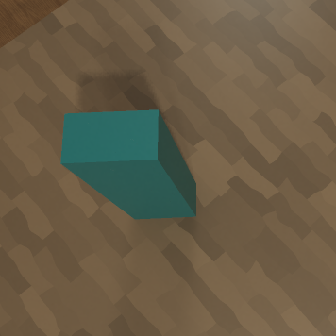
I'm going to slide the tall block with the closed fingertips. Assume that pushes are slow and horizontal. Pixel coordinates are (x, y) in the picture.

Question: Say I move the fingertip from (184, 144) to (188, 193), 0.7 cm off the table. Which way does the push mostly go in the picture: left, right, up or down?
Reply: down

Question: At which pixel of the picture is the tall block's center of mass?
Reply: (144, 175)

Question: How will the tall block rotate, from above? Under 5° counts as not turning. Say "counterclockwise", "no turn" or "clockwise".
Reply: clockwise
